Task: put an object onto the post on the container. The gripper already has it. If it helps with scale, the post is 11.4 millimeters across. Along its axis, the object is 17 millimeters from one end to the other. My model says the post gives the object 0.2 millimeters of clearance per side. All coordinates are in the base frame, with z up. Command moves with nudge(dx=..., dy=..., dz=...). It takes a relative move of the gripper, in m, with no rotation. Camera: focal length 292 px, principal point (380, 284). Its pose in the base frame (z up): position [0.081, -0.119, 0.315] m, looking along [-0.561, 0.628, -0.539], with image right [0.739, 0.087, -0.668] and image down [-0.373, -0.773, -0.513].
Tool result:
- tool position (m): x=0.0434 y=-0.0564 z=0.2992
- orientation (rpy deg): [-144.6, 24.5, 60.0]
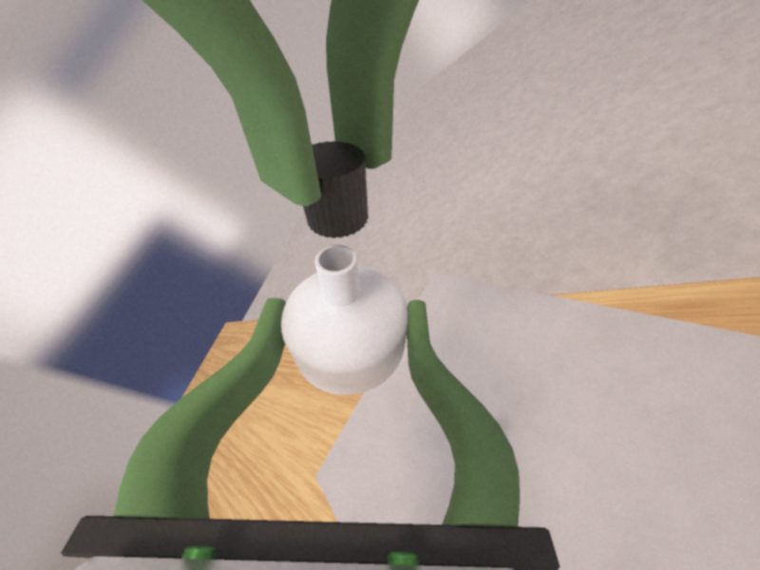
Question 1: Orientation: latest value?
[-144.6, 24.5, 60.0]

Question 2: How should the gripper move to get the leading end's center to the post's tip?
nudge(dx=-0.0051, dy=-0.0079, dz=-0.0057)
